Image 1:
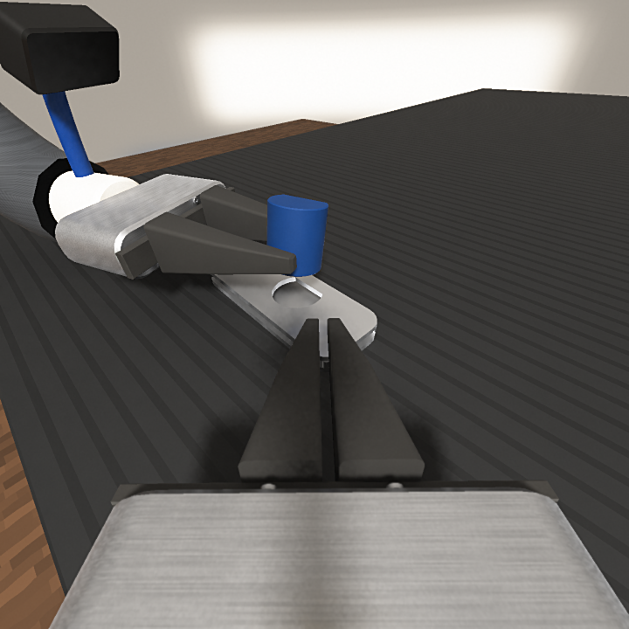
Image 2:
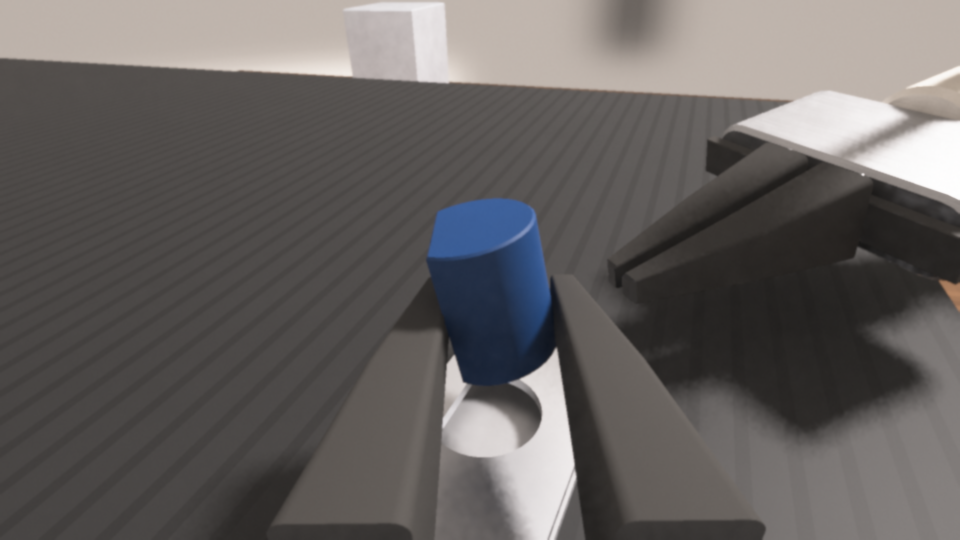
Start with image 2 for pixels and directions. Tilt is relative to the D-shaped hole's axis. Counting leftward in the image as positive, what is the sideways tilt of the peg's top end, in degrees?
10.8°

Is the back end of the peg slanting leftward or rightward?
It slants leftward.

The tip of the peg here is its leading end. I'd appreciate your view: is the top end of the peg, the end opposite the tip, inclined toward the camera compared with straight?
No

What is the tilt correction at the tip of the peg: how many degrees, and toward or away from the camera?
2.7° away from the camera

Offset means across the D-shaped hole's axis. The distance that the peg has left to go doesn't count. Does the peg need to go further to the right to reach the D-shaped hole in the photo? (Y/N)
N

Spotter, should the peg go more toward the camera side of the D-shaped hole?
Yes

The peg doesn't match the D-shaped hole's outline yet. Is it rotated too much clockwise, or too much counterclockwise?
It's rotated too much counterclockwise.
